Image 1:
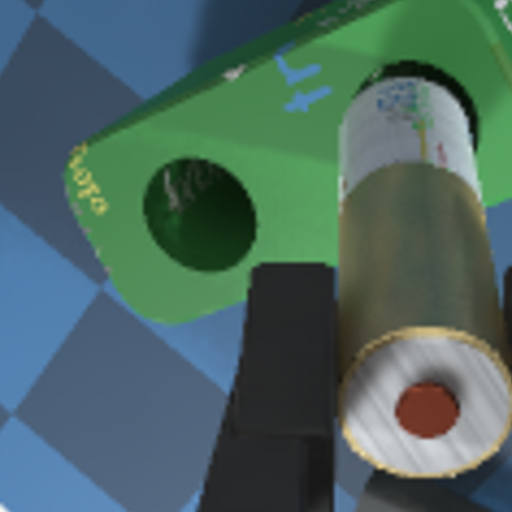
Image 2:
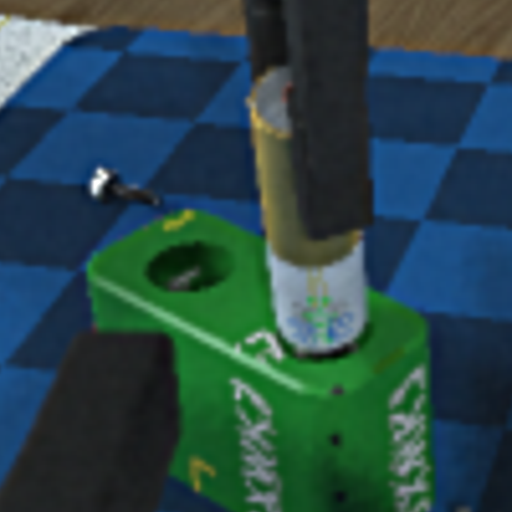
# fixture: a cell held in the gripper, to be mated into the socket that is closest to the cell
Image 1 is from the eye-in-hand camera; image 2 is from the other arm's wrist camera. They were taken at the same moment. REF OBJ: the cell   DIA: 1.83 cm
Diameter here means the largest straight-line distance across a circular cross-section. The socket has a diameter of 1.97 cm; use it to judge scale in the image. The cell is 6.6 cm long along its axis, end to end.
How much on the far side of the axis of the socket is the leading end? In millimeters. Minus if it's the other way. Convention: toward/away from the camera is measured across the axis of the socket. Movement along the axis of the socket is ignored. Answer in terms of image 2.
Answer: 0.0

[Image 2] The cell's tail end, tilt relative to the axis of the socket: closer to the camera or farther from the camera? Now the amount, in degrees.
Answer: 20 degrees closer

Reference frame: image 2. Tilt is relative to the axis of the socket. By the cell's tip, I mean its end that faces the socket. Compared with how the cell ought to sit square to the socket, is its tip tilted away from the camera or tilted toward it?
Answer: Away from the camera
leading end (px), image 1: (404, 135)
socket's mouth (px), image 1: (414, 124)
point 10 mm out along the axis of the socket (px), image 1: (393, 147)
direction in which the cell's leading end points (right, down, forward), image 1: [0.00, -0.38, 0.93]
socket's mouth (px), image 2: (323, 332)
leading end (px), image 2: (321, 313)
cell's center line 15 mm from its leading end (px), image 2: (317, 269)
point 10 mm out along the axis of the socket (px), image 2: (319, 292)
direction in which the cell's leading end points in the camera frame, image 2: [-0.03, 0.67, 0.74]
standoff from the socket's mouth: 4.8 mm
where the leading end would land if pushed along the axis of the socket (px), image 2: (323, 332)
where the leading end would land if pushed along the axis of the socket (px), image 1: (414, 124)

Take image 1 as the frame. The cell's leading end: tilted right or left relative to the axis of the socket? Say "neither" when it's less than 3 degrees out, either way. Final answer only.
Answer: left

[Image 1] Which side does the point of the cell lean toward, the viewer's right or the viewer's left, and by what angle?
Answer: The viewer's left, 19°
